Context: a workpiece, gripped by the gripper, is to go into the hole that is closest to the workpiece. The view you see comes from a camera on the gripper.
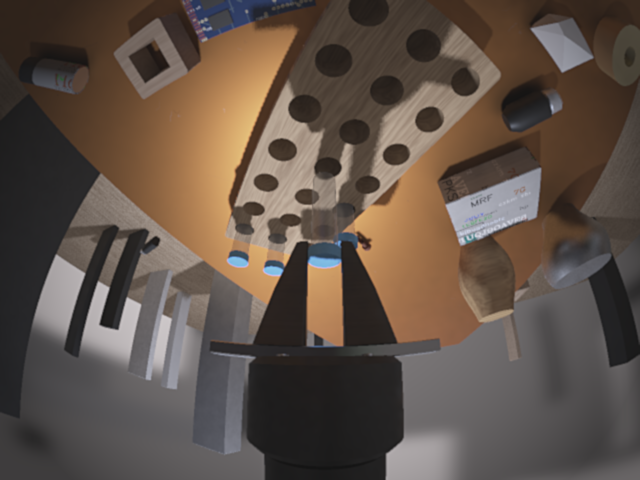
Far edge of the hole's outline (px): (327, 178)

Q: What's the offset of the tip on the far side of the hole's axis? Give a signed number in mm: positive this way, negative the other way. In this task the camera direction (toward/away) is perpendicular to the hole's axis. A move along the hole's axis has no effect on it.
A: 6
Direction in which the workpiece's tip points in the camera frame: [0.01, -0.86, 0.51]
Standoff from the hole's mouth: 3 mm
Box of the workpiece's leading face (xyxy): [314, 171, 334, 185]
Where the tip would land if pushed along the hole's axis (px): (324, 175)
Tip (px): (324, 178)

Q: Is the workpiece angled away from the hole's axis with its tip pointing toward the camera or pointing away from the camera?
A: Toward

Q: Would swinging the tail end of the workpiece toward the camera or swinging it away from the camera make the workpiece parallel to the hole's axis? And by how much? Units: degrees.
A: Toward, 2.8 deg
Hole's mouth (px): (328, 168)
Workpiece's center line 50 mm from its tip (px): (324, 248)
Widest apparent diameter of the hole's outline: 28 px
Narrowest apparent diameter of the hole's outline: 21 px
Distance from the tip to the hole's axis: 7 mm
